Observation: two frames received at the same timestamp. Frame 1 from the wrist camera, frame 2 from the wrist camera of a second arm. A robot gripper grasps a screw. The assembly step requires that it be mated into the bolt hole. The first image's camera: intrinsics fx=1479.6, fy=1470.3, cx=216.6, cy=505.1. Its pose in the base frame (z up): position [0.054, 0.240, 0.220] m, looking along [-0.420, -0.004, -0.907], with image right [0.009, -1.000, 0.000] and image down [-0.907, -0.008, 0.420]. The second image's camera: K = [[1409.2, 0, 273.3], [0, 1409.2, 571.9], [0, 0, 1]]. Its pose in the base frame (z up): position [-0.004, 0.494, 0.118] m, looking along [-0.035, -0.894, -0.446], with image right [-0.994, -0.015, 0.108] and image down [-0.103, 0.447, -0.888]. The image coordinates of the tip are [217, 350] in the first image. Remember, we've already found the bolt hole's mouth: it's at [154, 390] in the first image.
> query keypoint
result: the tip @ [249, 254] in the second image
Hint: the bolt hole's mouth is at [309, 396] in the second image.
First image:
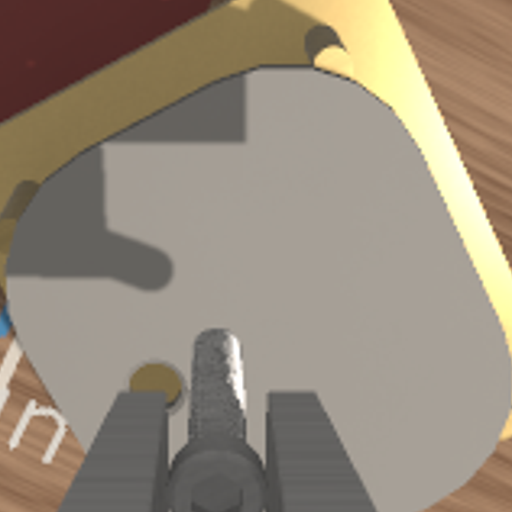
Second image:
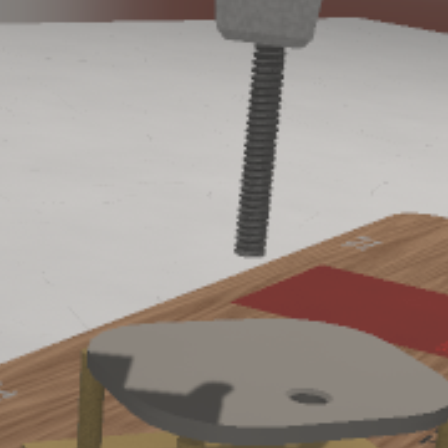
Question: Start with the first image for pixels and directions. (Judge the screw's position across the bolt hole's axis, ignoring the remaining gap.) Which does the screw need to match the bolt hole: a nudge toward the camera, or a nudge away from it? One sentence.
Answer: It needs a nudge away from the camera.

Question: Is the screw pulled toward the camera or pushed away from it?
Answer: pulled
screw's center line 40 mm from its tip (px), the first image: [217, 489]
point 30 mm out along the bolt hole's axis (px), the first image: [145, 478]
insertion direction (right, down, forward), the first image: [0.00, -0.42, 0.91]
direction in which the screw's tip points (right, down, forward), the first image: [0.00, -0.42, 0.91]
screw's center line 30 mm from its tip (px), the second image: [267, 81]
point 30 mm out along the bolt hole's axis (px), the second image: [329, 233]
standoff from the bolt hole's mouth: 22.8 mm
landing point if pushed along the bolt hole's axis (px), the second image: [237, 373]
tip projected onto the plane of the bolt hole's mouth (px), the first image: [217, 294]
